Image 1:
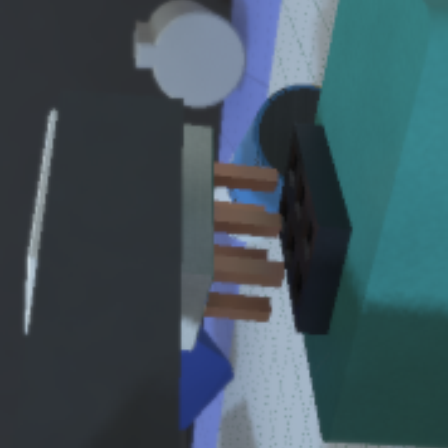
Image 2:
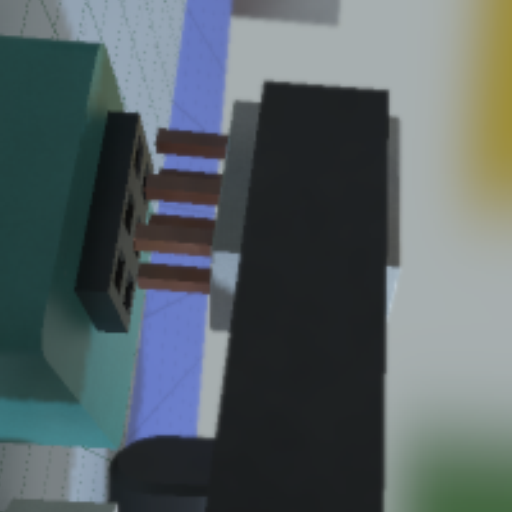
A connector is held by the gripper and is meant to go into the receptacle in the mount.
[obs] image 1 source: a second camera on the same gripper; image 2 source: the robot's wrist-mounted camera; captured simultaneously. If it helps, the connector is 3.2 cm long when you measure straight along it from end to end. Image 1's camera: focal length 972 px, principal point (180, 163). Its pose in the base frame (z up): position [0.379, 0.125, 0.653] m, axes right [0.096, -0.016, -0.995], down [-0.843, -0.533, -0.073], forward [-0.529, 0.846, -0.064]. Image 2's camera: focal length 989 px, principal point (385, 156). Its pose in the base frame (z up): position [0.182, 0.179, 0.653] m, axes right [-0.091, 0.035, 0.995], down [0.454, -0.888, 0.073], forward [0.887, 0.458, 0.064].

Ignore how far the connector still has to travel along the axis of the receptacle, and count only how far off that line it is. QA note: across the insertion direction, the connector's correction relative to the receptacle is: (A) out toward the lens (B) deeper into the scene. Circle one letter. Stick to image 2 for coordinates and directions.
B
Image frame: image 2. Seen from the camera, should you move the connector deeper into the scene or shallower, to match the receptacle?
Deeper
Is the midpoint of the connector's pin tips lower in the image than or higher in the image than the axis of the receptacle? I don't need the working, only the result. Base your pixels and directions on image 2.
higher
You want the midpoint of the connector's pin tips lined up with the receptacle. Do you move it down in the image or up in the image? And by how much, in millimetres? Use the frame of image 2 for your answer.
down, 2.5 mm
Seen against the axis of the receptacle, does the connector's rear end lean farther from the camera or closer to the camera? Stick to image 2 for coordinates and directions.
farther
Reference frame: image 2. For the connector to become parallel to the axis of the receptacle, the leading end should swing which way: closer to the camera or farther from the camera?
farther
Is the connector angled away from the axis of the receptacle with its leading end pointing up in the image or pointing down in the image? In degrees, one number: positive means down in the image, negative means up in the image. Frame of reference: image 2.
-1
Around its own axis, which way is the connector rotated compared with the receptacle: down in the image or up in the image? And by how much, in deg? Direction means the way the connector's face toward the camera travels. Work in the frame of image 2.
up, 15 degrees
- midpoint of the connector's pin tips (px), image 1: (272, 244)
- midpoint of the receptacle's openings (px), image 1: (295, 223)
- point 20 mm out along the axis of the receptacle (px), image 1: (144, 212)
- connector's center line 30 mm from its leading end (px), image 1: (51, 222)
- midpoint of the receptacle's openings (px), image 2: (133, 224)
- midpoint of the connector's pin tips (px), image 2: (148, 206)
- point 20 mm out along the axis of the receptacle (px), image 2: (284, 234)
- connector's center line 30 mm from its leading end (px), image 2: (377, 227)
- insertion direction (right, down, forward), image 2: [-1.00, -0.07, -0.06]
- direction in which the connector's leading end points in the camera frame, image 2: [-0.99, -0.10, -0.10]
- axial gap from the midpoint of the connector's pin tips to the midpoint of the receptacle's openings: 2.3 mm
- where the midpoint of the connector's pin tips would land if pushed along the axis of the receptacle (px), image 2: (130, 205)
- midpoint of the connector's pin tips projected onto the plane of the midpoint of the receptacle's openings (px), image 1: (289, 245)
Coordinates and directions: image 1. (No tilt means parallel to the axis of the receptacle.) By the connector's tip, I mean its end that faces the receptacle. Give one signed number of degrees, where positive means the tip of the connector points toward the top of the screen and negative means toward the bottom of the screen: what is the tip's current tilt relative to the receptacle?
-2
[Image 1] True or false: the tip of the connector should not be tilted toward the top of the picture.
False
